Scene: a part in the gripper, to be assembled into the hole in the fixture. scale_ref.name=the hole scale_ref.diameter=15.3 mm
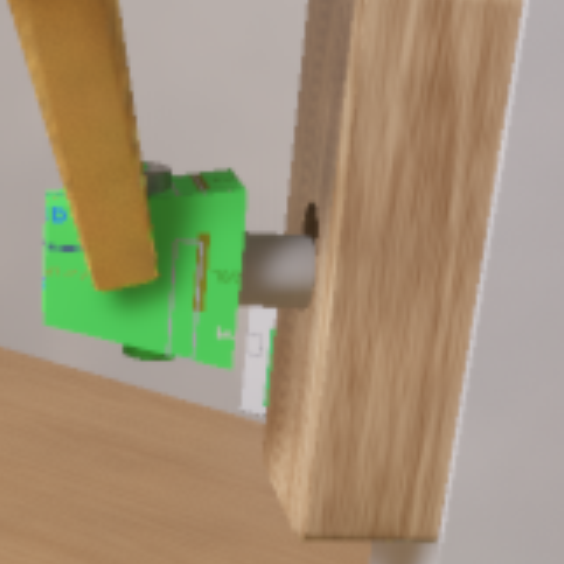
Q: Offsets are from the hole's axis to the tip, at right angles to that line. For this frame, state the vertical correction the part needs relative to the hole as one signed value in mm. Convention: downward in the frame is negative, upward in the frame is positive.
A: +7 mm
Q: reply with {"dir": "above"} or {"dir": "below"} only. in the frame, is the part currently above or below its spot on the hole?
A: {"dir": "below"}
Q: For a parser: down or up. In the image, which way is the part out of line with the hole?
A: down
